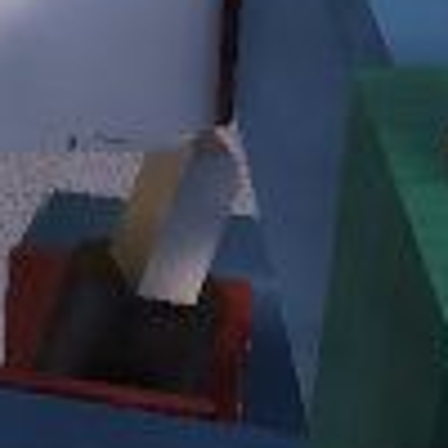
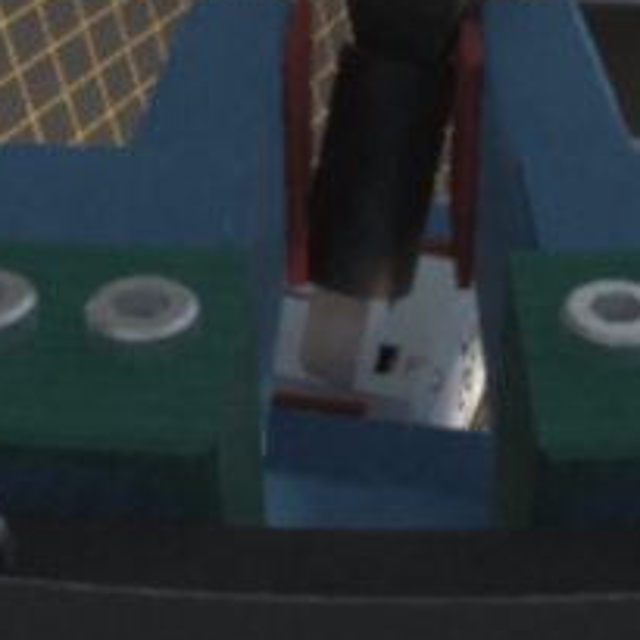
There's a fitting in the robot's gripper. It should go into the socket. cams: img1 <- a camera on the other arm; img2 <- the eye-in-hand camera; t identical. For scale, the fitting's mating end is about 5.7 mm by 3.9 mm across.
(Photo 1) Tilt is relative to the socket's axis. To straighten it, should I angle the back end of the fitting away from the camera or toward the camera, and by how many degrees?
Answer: Away from the camera, 8 degrees
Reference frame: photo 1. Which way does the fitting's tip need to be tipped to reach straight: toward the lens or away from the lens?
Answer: Toward the lens, by 8°.
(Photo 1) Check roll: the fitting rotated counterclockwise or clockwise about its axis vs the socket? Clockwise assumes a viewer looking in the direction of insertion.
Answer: Clockwise
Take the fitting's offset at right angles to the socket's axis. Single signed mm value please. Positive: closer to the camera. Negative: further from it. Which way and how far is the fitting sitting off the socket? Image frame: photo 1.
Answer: -0.8
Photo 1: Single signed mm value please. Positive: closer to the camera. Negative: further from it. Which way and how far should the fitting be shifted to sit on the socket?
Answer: 0.8
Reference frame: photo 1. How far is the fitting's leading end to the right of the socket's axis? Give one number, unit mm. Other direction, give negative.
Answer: 7.3
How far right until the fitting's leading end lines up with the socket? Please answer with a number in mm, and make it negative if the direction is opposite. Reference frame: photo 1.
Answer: -7.3
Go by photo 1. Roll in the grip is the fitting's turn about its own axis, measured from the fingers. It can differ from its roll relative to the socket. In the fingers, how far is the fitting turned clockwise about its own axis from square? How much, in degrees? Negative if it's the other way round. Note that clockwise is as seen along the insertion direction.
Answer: 27
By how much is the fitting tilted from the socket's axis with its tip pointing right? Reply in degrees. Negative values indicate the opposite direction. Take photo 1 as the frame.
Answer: 17
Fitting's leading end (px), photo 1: (203, 139)
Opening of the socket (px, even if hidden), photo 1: (81, 102)
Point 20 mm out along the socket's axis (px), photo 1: (72, 382)
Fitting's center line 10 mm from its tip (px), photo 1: (147, 285)
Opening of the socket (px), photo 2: (359, 354)
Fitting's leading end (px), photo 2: (333, 377)
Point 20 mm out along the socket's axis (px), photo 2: (359, 169)
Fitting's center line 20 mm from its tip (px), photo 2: (378, 163)
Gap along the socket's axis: 2.6 mm
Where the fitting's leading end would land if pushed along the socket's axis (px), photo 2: (333, 399)
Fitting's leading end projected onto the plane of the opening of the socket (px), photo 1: (205, 100)
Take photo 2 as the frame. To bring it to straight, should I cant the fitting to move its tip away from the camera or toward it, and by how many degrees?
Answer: Tip away from the camera, 15°
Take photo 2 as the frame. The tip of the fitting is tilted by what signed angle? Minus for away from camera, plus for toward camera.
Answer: +15°
